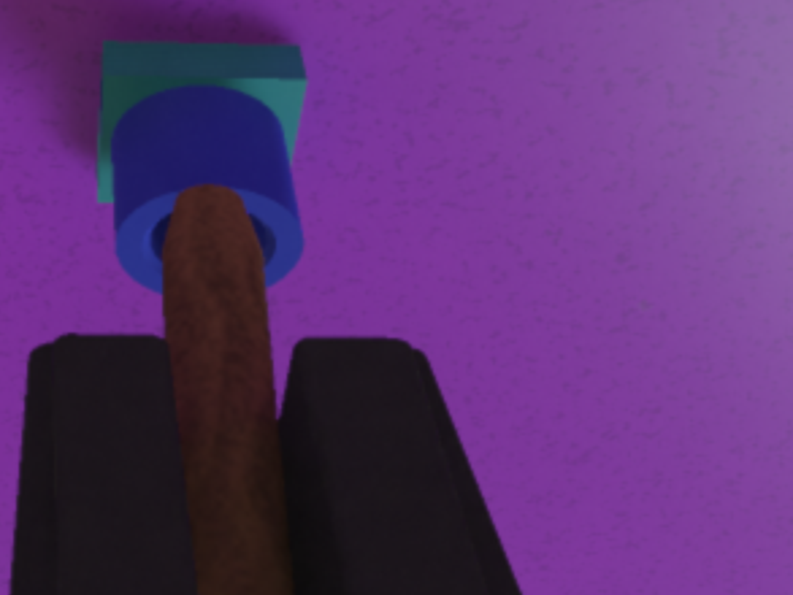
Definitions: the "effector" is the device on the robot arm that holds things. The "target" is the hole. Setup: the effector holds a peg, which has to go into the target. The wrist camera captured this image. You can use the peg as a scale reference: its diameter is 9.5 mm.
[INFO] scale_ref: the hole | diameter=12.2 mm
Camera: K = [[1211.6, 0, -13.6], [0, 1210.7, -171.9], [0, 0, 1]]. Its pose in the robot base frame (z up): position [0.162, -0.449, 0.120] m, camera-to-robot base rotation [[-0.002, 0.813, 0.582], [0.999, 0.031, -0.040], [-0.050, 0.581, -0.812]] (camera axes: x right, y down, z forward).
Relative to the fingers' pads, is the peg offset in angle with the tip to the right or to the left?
right
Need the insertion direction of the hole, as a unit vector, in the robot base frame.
[0.00, 0.00, -1.00]
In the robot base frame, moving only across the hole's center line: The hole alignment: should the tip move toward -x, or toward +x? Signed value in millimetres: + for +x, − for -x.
9.7
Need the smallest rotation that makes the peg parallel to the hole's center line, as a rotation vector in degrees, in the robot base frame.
[-2, -5, 0]
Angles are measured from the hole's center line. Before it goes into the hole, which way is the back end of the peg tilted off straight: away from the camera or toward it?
The back end is tilted 5° away from the camera.
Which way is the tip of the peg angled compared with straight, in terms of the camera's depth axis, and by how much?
Toward the camera, 5°
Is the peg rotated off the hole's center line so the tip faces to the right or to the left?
right
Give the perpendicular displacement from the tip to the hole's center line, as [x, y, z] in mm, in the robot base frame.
[9.7, 1.2, 0.0]
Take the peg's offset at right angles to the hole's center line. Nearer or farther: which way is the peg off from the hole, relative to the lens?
Nearer
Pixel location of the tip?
(209, 203)
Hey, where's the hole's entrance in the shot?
(208, 246)
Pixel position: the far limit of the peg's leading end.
(211, 221)
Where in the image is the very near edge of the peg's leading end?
(206, 184)
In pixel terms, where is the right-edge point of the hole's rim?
(268, 243)
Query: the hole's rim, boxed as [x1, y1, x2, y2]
[150, 210, 268, 281]
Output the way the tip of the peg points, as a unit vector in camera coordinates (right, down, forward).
[0.09, -0.65, 0.75]
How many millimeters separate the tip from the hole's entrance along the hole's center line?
2.0 mm
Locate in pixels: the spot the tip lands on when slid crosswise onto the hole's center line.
(210, 263)
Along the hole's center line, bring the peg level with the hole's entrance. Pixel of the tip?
(207, 186)
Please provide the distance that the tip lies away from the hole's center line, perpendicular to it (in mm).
9.8 mm
